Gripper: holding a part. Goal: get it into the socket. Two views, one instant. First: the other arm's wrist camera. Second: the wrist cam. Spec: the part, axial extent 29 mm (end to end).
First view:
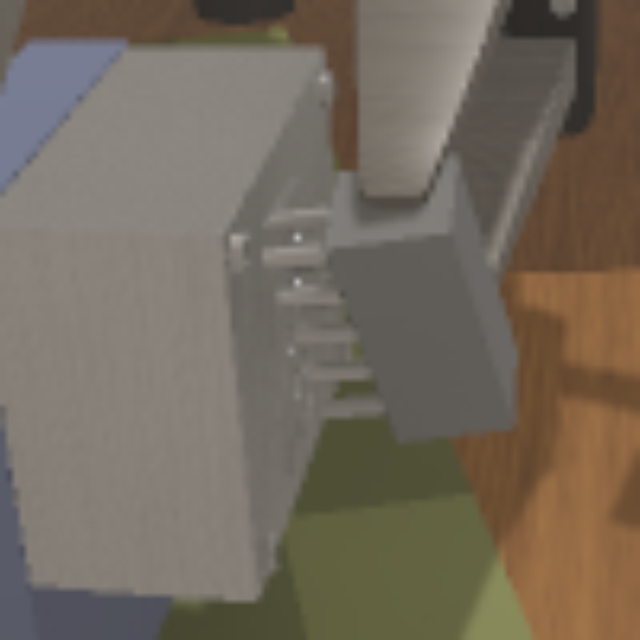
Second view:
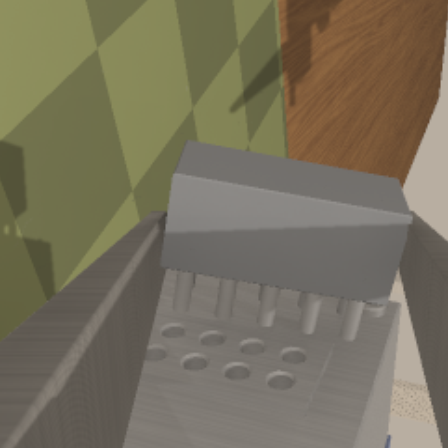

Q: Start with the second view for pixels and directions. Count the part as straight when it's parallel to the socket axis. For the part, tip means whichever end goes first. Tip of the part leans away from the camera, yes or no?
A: Yes

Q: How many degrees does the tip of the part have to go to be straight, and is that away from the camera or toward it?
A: 3°, toward the camera

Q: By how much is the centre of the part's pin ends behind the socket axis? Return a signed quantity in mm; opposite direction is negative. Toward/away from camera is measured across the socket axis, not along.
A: +8.6

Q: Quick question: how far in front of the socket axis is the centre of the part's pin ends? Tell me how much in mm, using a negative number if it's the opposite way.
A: -8.6

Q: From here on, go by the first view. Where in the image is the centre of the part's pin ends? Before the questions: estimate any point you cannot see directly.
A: (299, 319)

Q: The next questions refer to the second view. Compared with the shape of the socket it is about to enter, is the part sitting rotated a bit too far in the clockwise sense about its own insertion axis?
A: No

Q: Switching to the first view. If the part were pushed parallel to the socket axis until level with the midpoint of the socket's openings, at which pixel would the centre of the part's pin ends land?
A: (279, 318)

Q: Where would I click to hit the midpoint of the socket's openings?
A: (298, 327)

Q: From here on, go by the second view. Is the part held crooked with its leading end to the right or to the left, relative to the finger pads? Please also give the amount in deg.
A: left, 11°

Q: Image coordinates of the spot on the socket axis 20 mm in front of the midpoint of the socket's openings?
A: (203, 250)

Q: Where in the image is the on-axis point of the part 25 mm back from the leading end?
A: (290, 194)

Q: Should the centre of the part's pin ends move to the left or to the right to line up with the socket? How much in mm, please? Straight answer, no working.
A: left, 11.4 mm

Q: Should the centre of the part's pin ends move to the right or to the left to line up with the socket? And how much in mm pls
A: left, 11.4 mm

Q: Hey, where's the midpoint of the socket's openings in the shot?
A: (204, 349)

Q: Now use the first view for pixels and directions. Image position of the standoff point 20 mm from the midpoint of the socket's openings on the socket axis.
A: (424, 330)

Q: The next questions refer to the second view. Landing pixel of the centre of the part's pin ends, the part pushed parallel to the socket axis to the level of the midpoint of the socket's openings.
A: (264, 324)

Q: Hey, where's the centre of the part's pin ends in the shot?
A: (265, 310)

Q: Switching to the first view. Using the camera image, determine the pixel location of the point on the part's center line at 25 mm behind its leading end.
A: (462, 298)
